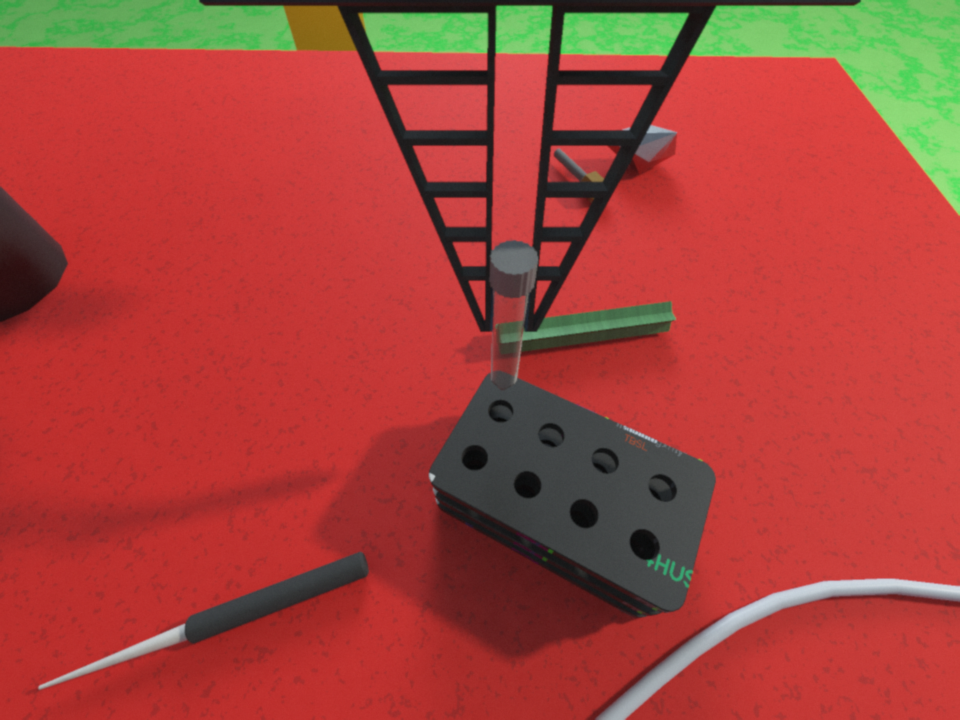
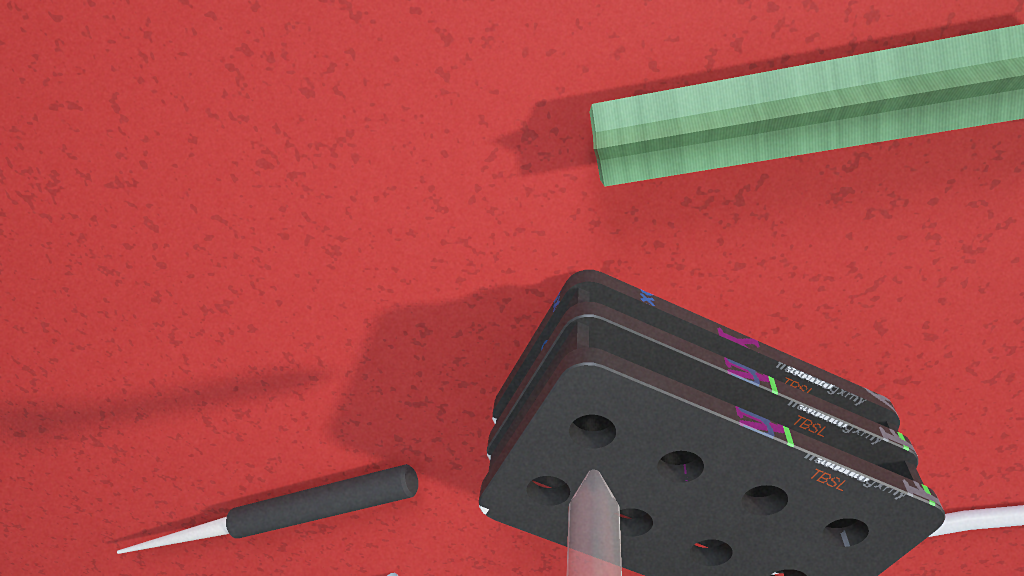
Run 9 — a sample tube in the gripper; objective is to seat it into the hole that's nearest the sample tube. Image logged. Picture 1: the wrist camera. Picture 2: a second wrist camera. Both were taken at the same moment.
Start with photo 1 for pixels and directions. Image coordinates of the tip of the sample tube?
(502,387)
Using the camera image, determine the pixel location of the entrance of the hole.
(500,411)
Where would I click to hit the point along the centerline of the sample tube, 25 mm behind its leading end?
(505,352)
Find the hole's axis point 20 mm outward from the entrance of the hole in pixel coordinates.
(502,387)
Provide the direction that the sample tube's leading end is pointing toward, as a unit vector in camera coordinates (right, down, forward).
[0.00, 0.53, 0.85]
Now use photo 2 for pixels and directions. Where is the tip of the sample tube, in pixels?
(593,473)
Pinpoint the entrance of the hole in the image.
(592,431)
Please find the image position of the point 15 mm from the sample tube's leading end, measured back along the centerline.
(594,534)
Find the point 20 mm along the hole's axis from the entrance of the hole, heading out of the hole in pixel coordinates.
(592,503)
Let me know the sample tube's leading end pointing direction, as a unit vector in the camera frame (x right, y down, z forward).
[0.09, -0.56, 0.82]
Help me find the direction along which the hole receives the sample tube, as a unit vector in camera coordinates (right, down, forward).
[0.09, -0.56, 0.82]
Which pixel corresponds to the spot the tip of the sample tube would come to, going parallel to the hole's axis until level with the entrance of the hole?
(593,422)
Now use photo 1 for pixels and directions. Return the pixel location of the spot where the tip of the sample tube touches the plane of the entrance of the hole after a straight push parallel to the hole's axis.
(501,405)
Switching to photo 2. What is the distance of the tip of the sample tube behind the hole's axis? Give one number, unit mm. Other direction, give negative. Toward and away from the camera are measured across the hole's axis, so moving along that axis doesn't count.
-2.7
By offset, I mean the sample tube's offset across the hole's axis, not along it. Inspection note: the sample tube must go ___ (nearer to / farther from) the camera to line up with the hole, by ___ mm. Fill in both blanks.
Farther from, 2.7 mm
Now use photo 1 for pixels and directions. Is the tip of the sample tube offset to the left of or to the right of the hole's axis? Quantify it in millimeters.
0.0 mm
